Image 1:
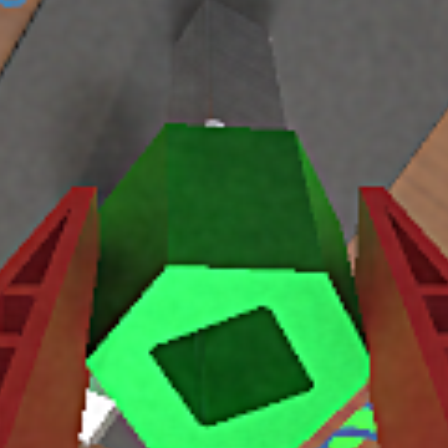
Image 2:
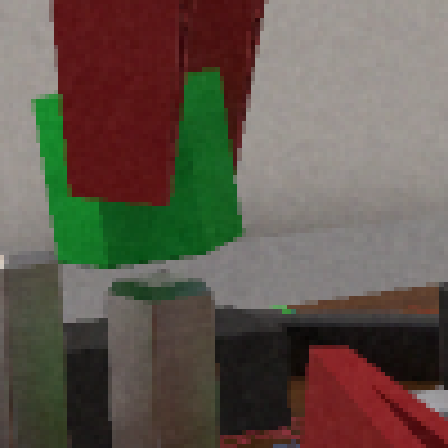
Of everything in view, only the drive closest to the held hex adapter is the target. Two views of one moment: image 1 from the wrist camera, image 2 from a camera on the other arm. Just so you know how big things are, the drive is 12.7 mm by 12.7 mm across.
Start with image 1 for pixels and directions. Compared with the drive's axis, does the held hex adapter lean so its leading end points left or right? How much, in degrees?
1 degree left

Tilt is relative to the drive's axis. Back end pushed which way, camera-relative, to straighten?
Toward the camera.

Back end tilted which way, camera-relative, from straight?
Away from the camera.

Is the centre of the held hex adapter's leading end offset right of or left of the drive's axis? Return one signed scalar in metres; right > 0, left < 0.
-0.0011

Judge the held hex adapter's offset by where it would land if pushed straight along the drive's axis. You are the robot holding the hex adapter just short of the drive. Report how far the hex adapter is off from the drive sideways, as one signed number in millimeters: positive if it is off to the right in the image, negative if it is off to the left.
-1.1 mm

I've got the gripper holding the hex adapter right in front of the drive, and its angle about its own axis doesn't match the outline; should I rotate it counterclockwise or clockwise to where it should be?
Rotate it 34° counterclockwise.

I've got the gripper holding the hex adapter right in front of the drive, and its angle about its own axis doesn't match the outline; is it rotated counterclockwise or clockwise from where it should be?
It's rotated 34° clockwise from where it should be.
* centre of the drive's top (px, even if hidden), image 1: x=227, y=188
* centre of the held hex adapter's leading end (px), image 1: x=219, y=217
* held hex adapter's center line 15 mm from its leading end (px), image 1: x=226, y=295
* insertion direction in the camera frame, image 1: [-0.02, -0.37, 0.93]
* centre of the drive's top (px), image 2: x=158, y=279
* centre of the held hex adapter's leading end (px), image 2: x=150, y=249
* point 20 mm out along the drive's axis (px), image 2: x=153, y=155
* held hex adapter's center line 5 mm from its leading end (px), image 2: x=145, y=219
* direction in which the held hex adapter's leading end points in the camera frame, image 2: [0.16, 0.98, 0.08]
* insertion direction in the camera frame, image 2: [0.06, 0.99, 0.11]
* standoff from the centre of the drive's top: 0.0046 m
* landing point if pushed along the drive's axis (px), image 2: x=151, y=278
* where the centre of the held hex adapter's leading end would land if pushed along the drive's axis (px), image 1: x=219, y=199

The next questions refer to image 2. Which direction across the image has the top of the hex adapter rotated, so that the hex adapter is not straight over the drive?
Left

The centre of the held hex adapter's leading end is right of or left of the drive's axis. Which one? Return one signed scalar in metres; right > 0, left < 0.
-0.0011
